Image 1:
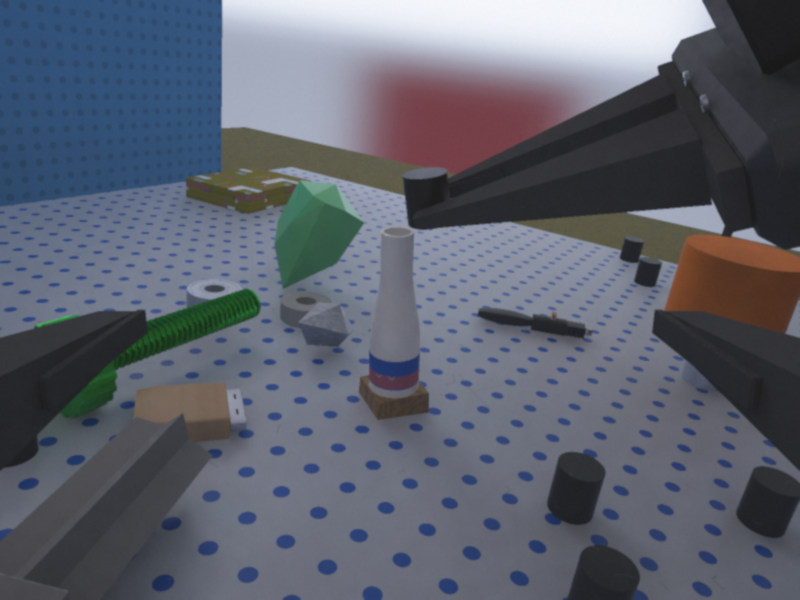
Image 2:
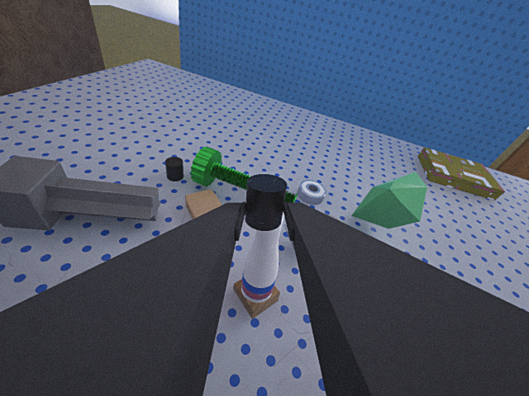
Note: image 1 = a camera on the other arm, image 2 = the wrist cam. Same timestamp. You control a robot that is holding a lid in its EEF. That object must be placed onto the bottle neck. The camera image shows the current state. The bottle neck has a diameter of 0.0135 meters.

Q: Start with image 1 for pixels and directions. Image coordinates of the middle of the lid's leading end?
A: [429, 222]

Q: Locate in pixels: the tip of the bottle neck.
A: [397, 231]

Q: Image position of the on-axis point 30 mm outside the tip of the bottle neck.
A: [399, 156]

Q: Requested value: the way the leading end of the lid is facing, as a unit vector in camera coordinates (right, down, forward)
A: [0.12, 0.90, 0.42]

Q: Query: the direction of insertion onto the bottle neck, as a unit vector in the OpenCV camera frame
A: [-0.03, 0.91, 0.42]

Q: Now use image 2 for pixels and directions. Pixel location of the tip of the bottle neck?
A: [271, 211]

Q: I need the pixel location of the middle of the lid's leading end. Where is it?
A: [263, 220]

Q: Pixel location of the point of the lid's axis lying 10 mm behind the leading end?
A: [265, 201]

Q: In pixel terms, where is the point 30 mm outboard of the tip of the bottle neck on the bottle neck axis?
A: [281, 161]

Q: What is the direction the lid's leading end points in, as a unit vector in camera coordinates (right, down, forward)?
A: [-0.09, 0.86, 0.50]

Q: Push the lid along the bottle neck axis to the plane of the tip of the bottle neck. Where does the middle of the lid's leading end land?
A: [261, 230]

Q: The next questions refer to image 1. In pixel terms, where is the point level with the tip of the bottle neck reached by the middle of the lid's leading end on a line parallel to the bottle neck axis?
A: [429, 239]

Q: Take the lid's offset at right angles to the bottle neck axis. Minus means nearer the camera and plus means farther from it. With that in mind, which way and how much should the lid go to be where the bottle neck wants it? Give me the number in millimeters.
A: +8 mm

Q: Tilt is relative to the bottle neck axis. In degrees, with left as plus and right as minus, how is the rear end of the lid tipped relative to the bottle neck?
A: +8°

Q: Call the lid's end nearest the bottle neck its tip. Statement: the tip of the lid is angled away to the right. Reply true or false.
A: true
